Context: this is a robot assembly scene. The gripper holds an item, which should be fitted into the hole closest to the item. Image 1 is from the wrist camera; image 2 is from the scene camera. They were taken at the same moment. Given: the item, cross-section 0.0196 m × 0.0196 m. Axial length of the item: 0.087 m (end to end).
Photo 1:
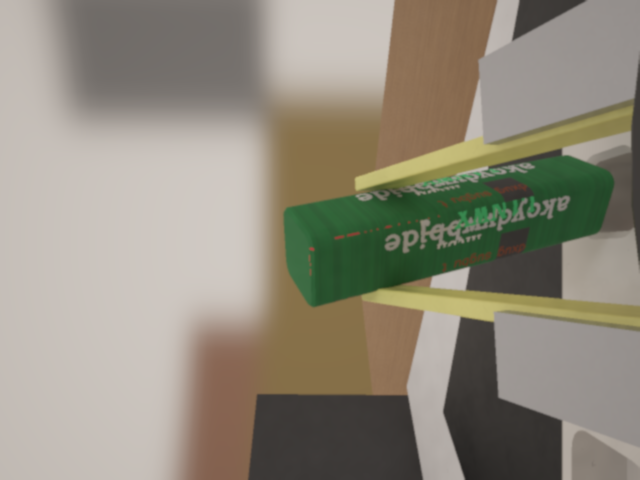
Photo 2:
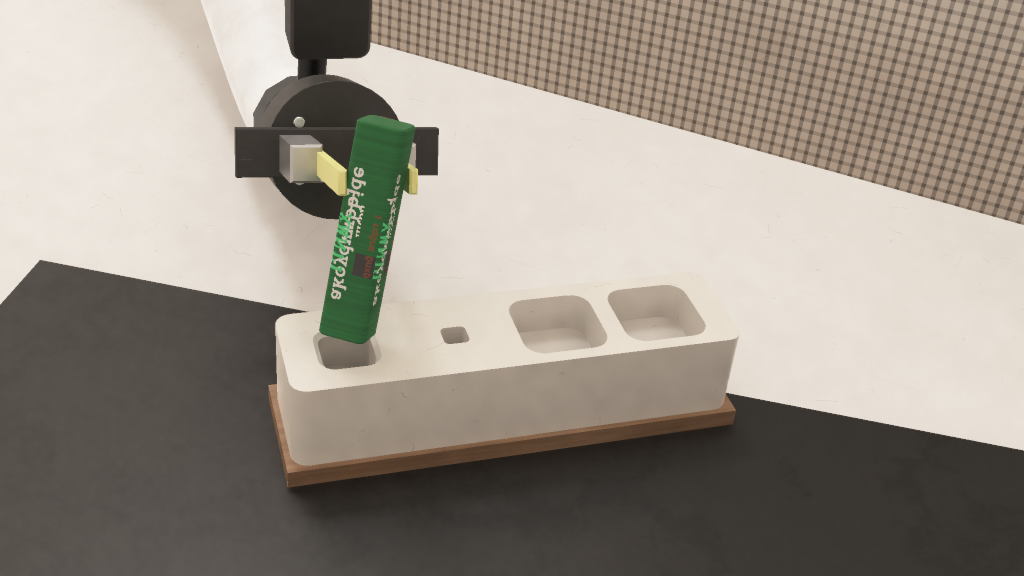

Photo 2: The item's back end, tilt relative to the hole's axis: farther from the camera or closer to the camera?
Farther
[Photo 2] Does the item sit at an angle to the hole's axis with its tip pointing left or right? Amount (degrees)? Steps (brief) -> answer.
Tip at (347, 333)
50 mm back along its center line: (369, 213)
If it were straight, that would be at (348, 229)
The difference has a component of 21.1 px right
At about 2.63 px/mm, that's 21.1 / 2.63 = 8.0 mm
Its back end leans asin(8.0 / 50) = 9° that way, so its tip points left
So: 9° left
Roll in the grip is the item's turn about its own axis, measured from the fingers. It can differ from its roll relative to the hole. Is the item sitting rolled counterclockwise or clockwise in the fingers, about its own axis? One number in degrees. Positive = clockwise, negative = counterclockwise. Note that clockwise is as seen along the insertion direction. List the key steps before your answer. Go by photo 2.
Across its tip, its midline runs from (325, 327) to (368, 339)
Square in the fingers, that would run from (324, 331) to (369, 335)
So it's rolled about 29° clockwise
So: 29
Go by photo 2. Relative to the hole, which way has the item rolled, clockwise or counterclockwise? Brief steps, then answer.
Across its tip, its midline runs from (325, 327) to (368, 339)
Matched to the hole, that would run from (325, 331) to (369, 335)
So it's rolled about 31° clockwise
So: Clockwise
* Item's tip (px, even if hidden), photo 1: (580, 194)
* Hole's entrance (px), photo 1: (606, 194)
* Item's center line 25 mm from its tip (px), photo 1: (510, 209)
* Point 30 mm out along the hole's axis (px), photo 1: (503, 192)
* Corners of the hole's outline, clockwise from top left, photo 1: (584, 164), (631, 148), (632, 229), (584, 233)
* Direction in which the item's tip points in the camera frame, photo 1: [0.93, -0.20, 0.31]
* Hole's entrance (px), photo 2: (347, 347)
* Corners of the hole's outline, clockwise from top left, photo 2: (315, 334), (368, 328), (378, 361), (325, 367)
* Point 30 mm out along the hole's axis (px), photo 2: (347, 287)
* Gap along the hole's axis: 7.5 mm
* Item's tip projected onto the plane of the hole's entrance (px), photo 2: (347, 347)
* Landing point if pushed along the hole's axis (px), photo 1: (606, 194)
